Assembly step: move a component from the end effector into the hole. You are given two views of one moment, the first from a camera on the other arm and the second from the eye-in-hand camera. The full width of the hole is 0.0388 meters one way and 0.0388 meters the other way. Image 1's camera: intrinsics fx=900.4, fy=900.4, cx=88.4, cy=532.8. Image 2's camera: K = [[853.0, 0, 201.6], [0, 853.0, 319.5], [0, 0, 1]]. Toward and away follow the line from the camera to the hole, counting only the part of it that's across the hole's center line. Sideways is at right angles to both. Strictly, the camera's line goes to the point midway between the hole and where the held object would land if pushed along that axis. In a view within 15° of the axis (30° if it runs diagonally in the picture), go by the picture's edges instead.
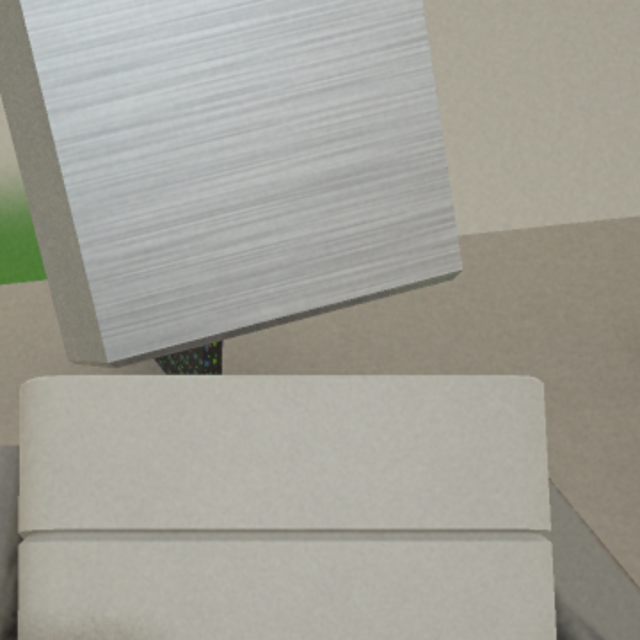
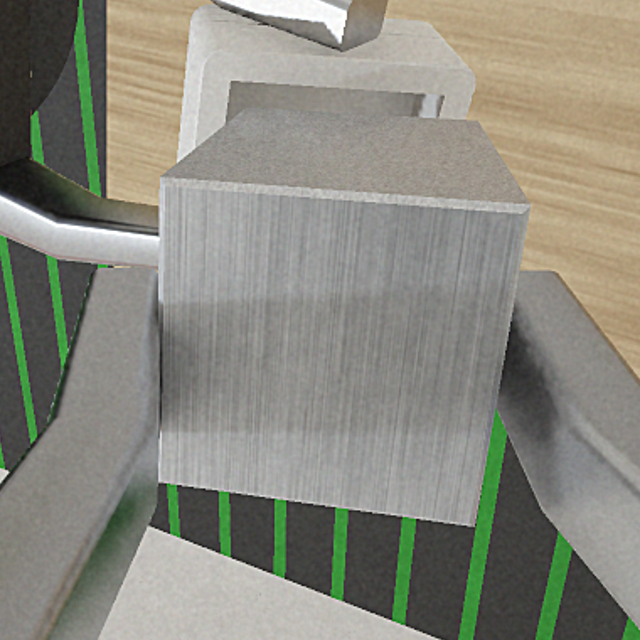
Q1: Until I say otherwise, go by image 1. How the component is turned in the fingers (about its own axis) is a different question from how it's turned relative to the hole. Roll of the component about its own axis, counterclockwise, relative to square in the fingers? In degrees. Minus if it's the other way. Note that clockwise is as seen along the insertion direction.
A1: -1

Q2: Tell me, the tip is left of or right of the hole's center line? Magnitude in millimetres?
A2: 0.5 mm left

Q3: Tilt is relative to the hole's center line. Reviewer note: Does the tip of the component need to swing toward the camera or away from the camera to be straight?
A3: The tip needs to swing 21° toward the camera.

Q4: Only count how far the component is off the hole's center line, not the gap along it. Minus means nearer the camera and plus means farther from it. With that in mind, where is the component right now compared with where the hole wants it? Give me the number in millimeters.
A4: +2.7 mm

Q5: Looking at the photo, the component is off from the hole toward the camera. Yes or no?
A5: No

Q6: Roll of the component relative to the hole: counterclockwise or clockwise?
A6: Counterclockwise

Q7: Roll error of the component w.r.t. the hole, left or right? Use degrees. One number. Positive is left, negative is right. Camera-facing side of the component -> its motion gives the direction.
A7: -5

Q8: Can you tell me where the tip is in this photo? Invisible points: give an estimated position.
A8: [235, 328]

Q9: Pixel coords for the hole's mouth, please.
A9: [242, 431]

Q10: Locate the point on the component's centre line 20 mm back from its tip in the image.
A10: [200, 159]

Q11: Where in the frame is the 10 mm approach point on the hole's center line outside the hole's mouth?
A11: [240, 349]

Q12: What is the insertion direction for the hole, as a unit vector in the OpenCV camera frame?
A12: [0.00, 1.00, -0.10]

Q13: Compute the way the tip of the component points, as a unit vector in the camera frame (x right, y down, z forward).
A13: [0.24, 0.94, 0.22]

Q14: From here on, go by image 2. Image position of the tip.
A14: [349, 223]

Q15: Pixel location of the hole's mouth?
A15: [319, 186]

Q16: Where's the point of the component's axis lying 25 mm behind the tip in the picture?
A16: [341, 265]

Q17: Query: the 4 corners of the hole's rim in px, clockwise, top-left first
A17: [230, 80], [445, 95], [393, 274], [206, 267]

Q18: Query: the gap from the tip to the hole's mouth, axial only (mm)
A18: 13.5

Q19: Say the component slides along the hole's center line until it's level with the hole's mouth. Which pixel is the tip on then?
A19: [333, 186]

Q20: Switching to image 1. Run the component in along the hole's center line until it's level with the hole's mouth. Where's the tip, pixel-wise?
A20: [237, 436]

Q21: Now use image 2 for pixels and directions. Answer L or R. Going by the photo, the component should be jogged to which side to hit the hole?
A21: L

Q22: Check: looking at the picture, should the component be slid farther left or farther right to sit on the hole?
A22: Farther left

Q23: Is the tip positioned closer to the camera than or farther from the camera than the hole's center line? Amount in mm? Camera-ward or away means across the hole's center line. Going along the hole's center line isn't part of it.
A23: 1.3 mm farther
